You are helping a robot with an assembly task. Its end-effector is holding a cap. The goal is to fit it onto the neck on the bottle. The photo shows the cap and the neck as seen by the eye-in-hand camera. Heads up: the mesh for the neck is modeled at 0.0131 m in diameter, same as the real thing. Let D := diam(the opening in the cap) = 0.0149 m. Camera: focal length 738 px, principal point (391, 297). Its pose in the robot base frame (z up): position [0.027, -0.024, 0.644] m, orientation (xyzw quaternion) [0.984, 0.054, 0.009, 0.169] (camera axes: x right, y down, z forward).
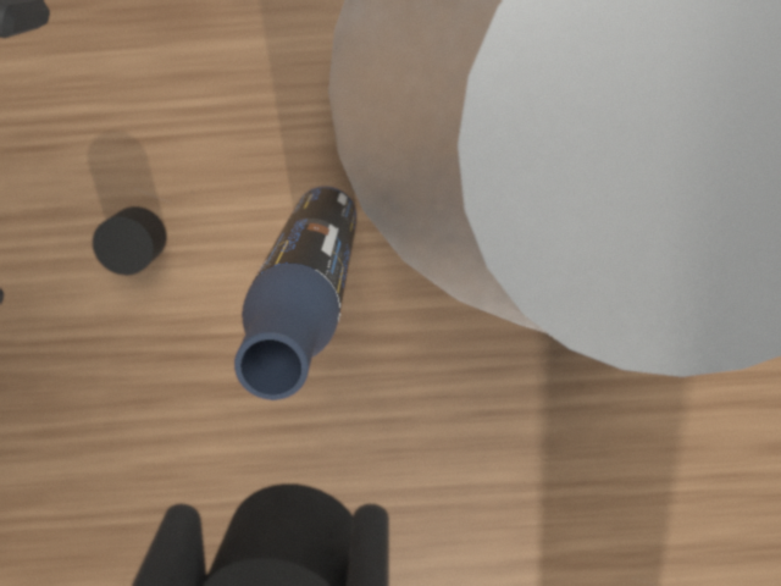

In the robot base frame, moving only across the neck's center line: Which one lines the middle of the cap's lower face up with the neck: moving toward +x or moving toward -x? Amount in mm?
-x, 9 mm
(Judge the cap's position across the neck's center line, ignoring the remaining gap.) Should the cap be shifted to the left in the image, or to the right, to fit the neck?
It should be shifted to the left.
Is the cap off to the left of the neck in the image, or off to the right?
It's off to the right.
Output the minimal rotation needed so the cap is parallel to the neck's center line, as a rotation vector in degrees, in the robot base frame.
[-1, 4, 0]
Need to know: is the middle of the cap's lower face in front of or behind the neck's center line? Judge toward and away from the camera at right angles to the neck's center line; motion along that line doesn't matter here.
Behind
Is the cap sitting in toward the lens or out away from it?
out
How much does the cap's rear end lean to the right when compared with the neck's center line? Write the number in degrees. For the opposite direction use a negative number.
-4
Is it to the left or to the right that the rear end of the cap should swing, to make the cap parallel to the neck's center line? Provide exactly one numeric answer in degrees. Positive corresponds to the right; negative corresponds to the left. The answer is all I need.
4
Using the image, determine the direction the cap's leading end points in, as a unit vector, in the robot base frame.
[0.07, 0.02, -1.00]
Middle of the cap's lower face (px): (295, 539)
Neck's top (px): (271, 367)
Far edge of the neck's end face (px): (263, 399)
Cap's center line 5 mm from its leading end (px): (288, 563)
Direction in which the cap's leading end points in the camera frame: [0.07, -0.35, 0.94]
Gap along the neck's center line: 33 mm
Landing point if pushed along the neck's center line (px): (318, 422)
